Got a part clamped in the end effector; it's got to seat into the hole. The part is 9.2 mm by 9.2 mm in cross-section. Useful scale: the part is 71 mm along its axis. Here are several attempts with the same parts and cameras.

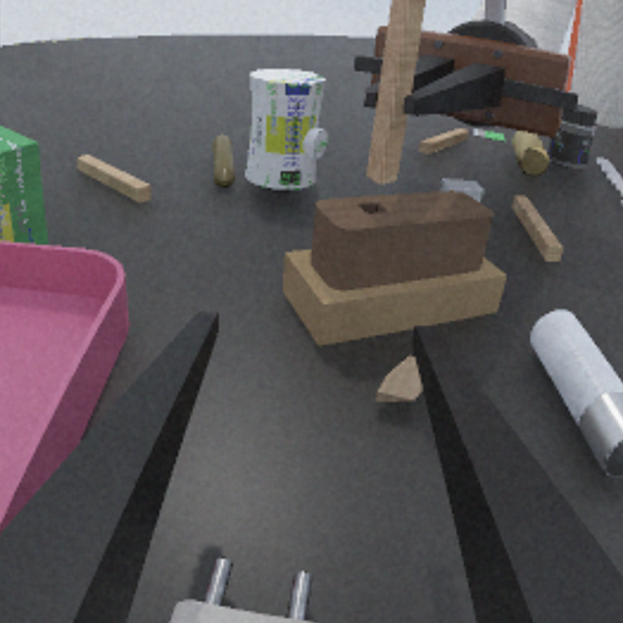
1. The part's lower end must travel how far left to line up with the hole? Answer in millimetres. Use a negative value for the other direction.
+1.8
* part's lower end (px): (381, 177)
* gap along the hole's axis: 12.5 mm

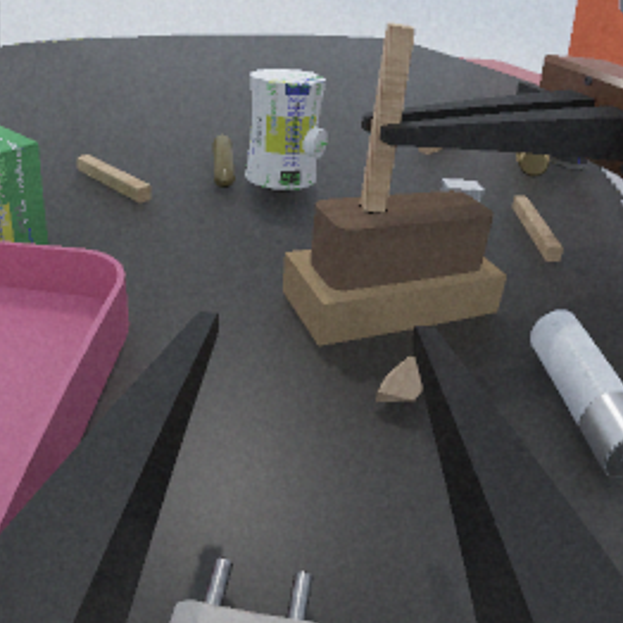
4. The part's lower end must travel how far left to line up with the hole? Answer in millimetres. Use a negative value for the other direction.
-0.1
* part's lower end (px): (372, 206)
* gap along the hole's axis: 0.5 mm

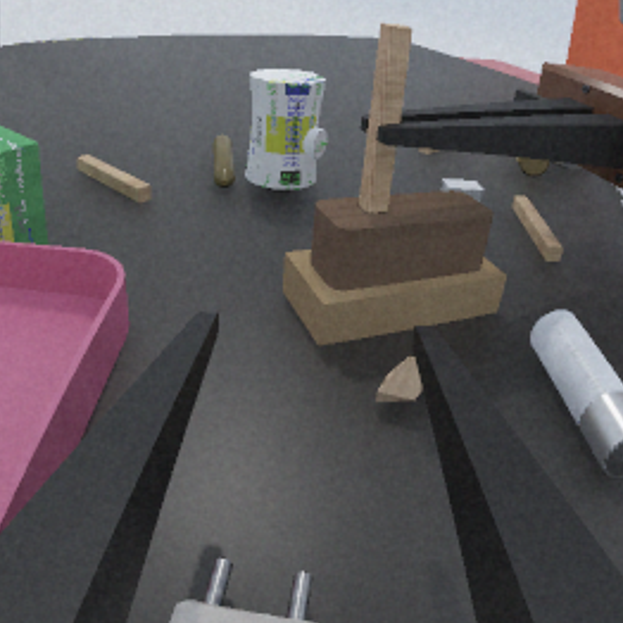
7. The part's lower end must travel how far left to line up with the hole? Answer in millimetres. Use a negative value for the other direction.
0.0
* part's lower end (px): (372, 207)
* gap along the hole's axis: 0.1 mm

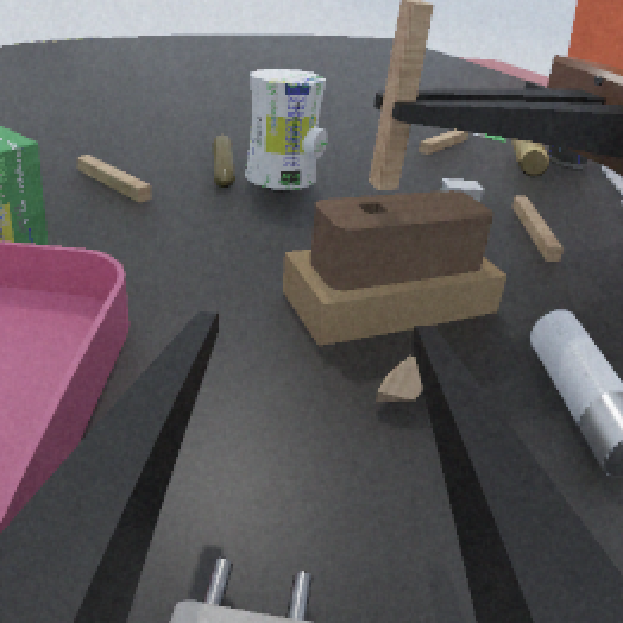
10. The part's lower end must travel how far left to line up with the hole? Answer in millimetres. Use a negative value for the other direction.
+2.8
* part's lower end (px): (383, 184)
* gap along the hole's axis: 10.3 mm

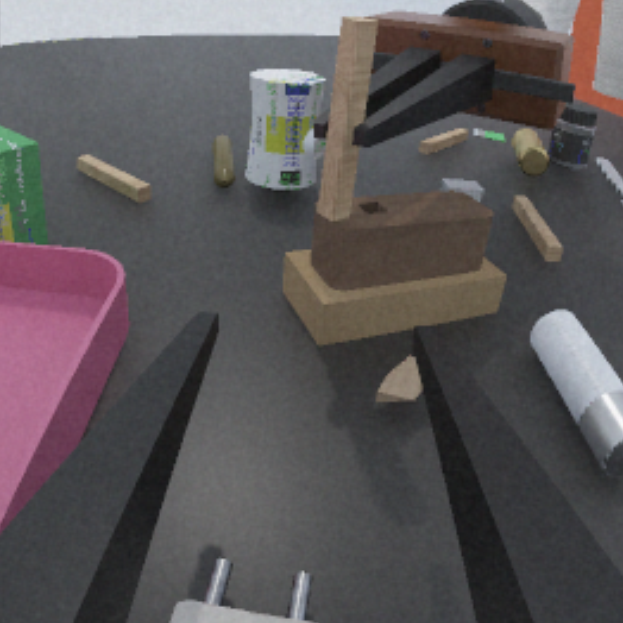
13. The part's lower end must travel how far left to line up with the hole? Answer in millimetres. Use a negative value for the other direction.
-14.4
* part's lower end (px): (333, 213)
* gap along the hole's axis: 2.6 mm

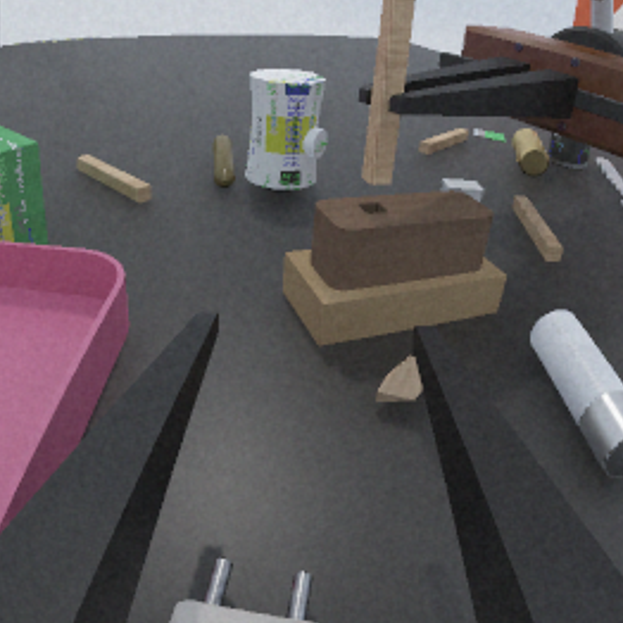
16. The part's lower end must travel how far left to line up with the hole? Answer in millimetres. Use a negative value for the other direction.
-0.1
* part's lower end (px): (376, 180)
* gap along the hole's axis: 11.6 mm

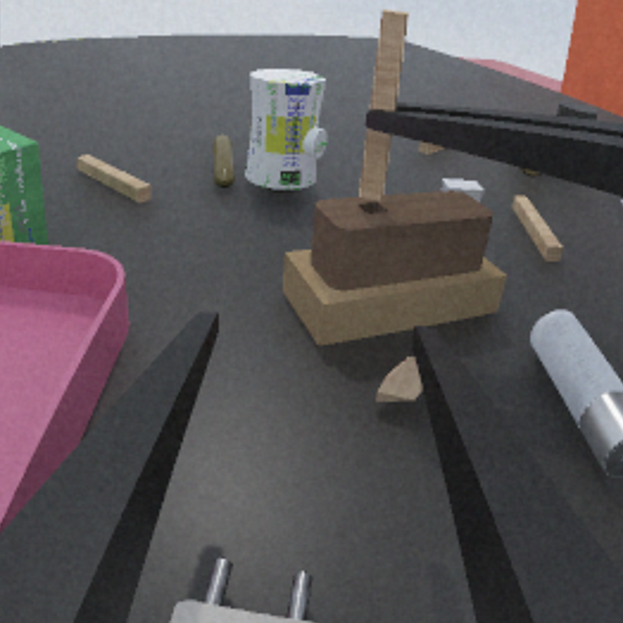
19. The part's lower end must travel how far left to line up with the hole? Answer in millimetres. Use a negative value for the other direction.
-1.3
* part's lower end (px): (371, 194)
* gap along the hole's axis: 5.2 mm
